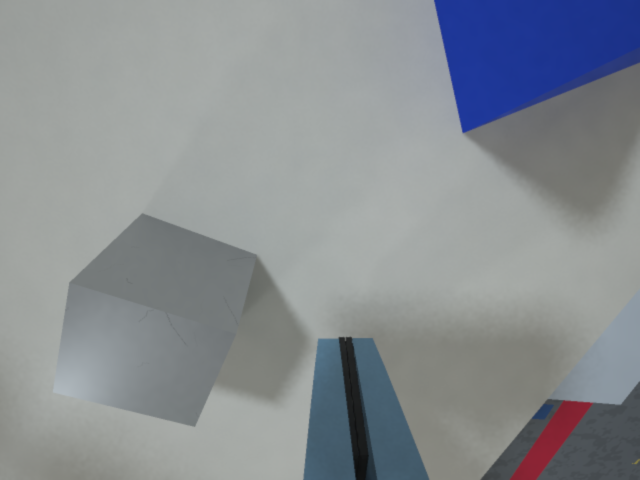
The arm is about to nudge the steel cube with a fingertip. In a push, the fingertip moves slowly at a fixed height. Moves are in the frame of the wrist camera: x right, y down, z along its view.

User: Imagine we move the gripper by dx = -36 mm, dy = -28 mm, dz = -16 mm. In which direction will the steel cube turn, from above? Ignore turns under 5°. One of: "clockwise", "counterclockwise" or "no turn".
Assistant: counterclockwise
